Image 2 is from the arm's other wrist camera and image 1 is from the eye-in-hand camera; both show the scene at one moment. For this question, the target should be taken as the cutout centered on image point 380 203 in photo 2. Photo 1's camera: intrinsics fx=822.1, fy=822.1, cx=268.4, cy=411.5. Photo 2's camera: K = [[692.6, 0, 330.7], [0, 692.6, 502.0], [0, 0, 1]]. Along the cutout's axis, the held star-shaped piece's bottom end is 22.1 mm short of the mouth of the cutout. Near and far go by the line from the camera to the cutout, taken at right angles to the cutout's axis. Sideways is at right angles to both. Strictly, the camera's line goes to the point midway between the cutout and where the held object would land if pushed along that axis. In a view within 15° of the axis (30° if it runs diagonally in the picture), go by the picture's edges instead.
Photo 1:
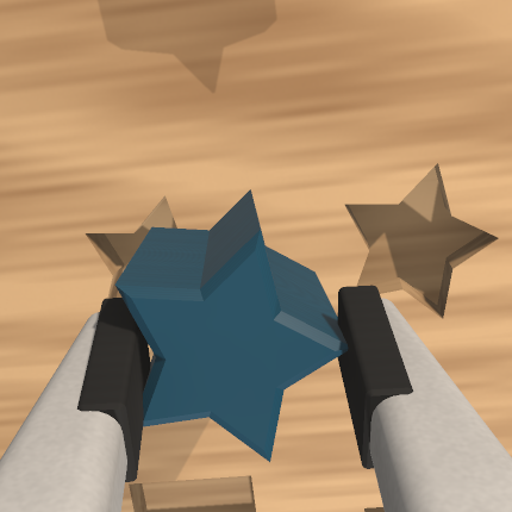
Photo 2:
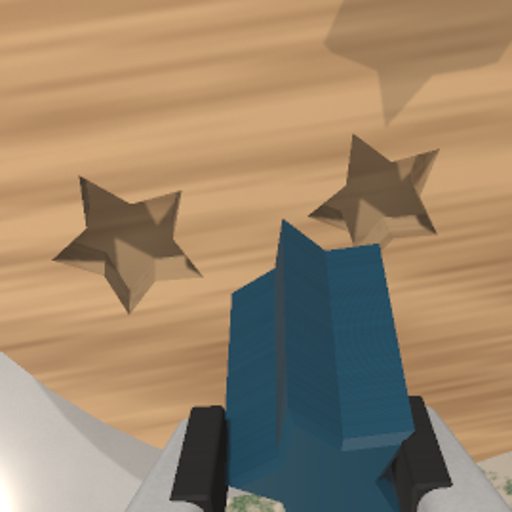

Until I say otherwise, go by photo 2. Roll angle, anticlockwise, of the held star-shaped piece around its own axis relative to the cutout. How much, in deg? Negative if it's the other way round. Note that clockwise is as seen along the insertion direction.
-4
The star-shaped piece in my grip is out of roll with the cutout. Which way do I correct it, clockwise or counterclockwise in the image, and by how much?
Counterclockwise, by 4°.
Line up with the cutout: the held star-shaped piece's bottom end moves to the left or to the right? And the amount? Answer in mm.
right, 18.8 mm
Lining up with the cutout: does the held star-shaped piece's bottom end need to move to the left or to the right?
right
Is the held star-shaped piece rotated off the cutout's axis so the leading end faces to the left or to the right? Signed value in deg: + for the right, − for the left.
+7
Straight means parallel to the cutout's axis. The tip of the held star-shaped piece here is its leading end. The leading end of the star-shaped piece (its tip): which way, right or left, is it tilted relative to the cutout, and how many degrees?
Right, 7°
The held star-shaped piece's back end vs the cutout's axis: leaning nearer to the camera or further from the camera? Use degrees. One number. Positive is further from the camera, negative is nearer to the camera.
0
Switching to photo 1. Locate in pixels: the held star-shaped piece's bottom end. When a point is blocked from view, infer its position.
x=227, y=274
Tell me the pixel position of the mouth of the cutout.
x=153, y=271
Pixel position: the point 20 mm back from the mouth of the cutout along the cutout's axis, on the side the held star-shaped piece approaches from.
x=132, y=297
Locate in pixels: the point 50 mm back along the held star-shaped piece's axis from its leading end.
x=226, y=353
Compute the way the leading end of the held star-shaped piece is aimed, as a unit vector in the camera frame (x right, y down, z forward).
[-0.04, -0.35, 0.94]
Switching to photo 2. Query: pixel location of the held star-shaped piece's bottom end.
x=312, y=286
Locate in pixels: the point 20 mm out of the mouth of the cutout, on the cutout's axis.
x=402, y=249
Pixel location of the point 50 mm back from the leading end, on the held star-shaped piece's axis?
x=325, y=477
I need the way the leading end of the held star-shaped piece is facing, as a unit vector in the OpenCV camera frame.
[-0.06, -0.77, 0.63]
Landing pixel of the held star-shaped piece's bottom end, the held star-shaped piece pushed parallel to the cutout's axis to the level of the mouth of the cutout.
x=296, y=232
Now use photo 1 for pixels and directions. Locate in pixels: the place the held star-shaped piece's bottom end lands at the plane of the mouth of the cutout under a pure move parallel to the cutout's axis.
x=239, y=248
